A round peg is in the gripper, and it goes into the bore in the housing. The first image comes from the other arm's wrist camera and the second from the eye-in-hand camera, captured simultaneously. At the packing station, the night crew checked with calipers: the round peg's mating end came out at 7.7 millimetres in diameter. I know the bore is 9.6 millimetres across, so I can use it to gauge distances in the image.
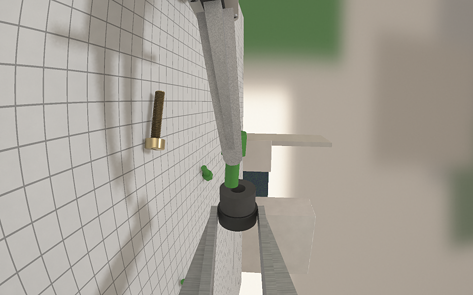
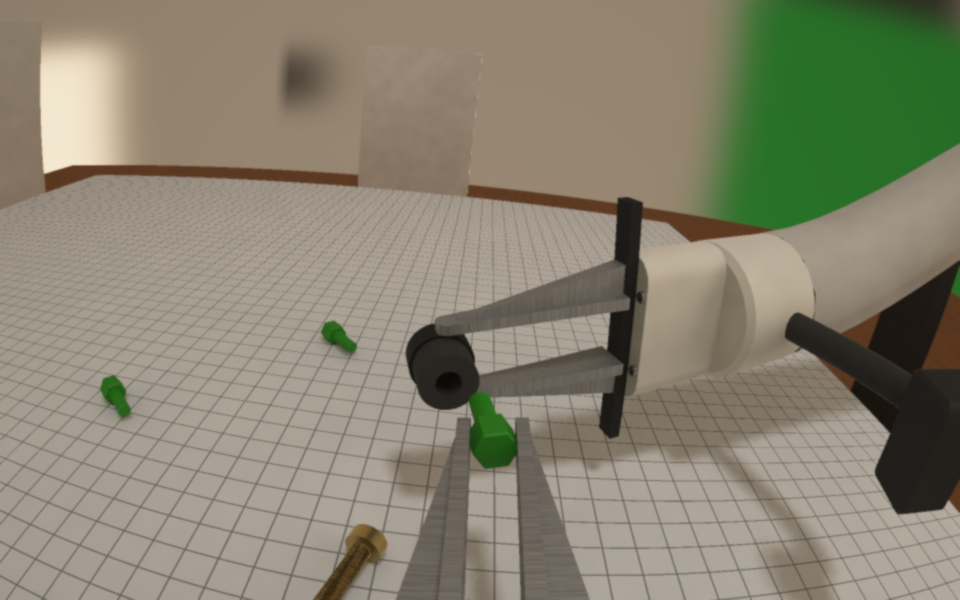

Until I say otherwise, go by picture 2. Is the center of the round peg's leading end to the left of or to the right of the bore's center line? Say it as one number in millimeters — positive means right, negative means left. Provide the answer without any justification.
7.7
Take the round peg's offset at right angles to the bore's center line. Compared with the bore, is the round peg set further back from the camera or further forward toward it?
Further back
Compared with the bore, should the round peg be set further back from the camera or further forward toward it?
Further forward
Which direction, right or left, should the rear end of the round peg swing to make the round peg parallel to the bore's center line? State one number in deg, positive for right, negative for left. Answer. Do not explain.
3
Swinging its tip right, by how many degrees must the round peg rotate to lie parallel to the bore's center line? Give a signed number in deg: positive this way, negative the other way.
-3
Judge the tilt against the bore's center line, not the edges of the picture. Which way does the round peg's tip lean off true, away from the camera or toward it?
Away
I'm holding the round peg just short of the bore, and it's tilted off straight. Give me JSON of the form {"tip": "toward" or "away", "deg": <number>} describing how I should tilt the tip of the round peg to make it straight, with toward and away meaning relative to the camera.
{"tip": "toward", "deg": 5}
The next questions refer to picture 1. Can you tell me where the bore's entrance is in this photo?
(237, 188)
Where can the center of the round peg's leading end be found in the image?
(231, 185)
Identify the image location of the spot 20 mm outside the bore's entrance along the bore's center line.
(237, 158)
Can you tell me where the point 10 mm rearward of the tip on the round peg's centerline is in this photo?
(232, 169)
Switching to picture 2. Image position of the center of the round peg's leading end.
(479, 400)
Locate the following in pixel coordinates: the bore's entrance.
(448, 383)
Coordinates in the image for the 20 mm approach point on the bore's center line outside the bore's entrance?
(460, 415)
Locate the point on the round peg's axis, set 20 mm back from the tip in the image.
(490, 432)
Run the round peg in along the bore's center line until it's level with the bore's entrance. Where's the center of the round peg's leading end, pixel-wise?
(474, 388)
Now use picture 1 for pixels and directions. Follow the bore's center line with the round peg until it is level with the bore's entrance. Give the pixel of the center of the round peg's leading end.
(231, 196)
